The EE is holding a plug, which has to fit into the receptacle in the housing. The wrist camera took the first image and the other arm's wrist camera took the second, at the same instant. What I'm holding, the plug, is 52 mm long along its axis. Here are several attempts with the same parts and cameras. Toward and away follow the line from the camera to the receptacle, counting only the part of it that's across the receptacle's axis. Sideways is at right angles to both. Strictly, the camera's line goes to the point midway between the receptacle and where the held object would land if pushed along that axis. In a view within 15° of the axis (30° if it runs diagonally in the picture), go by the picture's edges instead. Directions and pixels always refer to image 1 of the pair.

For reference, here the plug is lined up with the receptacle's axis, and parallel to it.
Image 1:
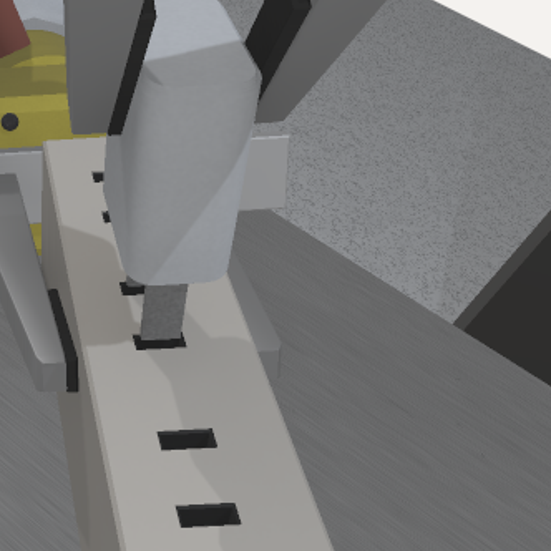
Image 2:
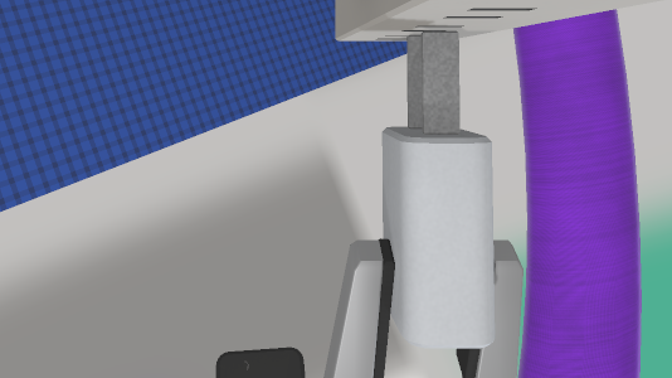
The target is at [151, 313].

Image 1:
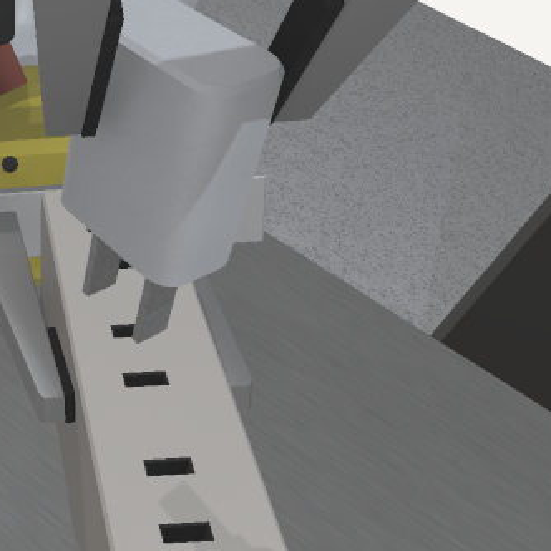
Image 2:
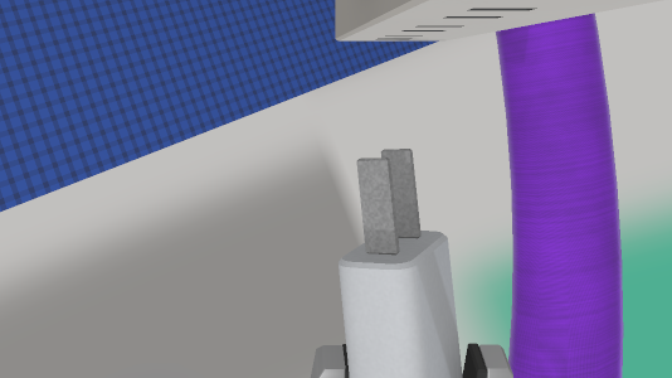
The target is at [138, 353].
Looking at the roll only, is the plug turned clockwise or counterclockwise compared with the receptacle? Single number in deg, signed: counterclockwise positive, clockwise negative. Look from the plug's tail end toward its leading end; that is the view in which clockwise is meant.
31
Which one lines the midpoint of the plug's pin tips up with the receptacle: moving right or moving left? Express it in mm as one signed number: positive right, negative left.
3.5
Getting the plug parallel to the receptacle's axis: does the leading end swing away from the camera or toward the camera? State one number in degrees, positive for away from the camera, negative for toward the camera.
2
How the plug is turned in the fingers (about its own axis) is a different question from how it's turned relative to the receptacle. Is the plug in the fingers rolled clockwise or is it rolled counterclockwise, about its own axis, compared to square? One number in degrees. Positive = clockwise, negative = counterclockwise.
-31
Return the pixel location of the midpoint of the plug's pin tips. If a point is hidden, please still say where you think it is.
[123, 311]

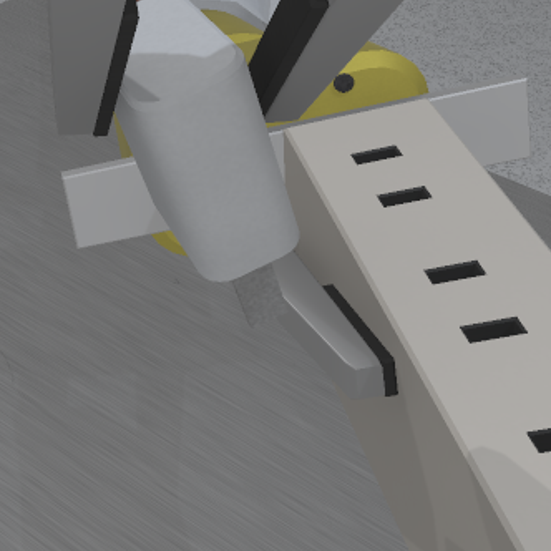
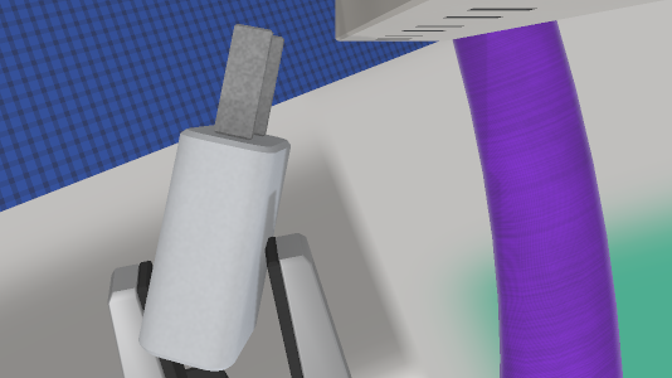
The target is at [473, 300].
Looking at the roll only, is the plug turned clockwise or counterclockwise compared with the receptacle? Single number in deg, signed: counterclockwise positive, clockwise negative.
10
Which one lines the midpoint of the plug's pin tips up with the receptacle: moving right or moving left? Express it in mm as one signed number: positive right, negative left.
32.5
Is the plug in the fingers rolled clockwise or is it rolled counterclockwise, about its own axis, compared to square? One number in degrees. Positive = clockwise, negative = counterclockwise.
-10
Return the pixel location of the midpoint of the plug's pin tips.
[250, 294]

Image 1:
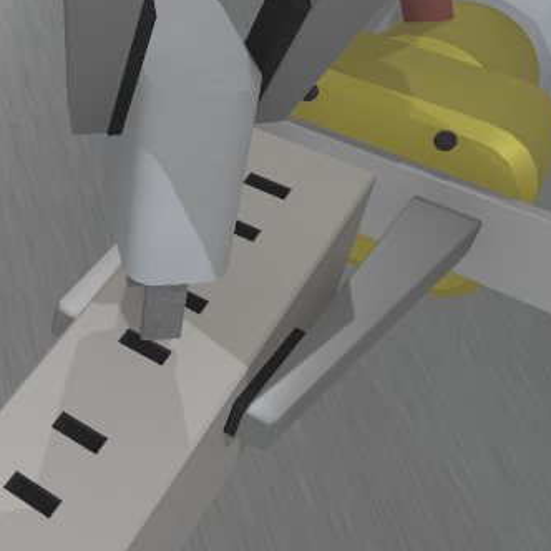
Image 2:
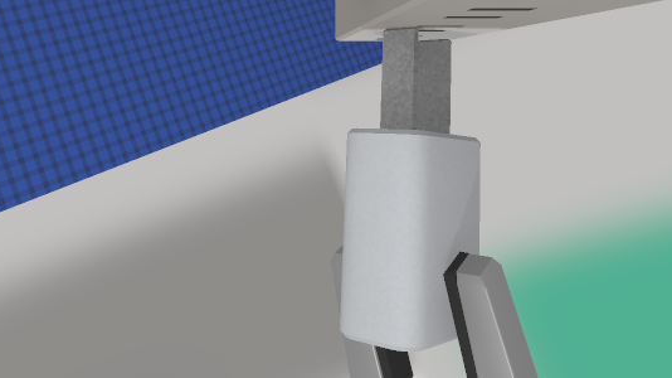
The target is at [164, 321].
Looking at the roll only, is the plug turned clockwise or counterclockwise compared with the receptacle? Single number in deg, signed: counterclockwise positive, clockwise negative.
41
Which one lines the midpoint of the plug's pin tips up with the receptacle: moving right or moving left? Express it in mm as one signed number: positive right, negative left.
2.2
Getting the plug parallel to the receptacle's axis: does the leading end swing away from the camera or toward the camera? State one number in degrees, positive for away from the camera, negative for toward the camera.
7
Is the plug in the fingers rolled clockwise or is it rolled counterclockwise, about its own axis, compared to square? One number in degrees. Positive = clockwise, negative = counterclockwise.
0
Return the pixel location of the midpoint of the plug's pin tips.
[152, 310]

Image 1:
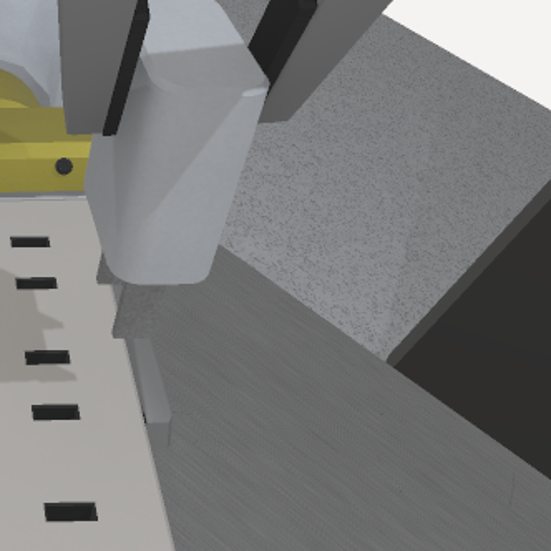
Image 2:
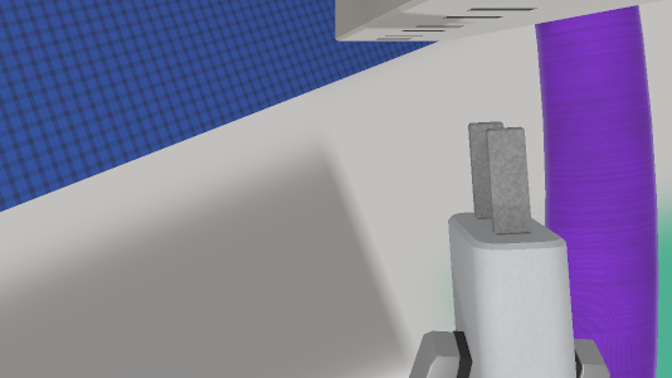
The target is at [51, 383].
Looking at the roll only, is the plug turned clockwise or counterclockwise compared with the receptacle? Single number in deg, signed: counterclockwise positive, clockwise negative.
3
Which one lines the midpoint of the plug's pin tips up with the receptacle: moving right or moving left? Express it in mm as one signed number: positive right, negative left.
-10.4
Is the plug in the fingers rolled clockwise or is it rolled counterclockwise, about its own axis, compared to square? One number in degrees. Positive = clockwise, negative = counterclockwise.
-3
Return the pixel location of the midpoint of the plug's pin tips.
[122, 308]
